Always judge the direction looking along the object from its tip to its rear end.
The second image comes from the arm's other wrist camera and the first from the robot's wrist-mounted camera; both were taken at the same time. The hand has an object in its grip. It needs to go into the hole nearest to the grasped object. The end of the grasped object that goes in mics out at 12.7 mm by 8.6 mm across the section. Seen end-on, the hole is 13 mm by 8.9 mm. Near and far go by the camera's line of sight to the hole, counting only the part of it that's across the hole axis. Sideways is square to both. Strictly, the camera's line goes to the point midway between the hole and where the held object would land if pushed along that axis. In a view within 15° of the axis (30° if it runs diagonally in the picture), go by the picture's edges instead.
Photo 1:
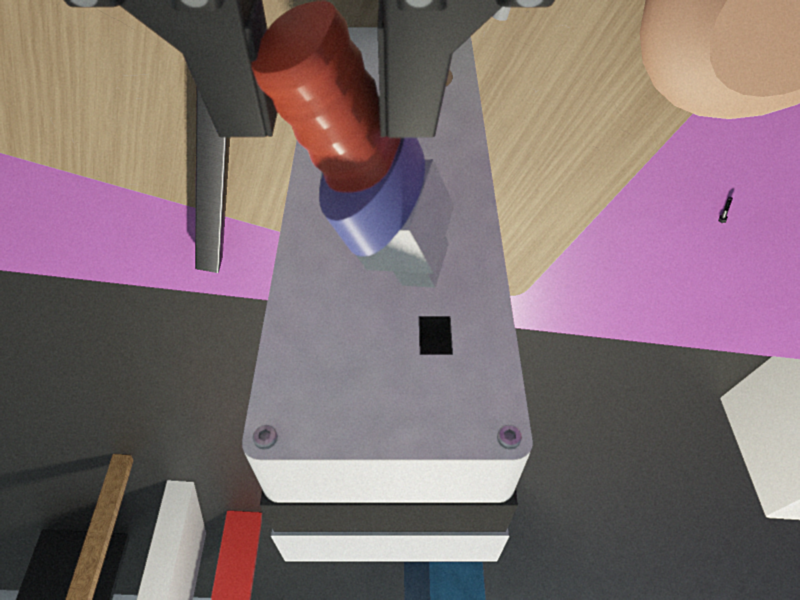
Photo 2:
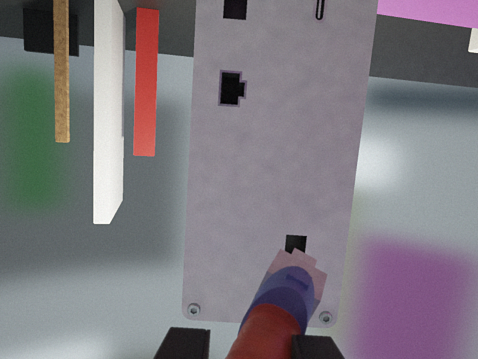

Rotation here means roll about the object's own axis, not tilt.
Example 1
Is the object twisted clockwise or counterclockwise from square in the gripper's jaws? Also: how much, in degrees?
Counterclockwise, 18°

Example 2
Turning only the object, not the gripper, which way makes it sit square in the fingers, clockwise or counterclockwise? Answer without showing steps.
Clockwise

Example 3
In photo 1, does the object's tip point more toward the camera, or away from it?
Away
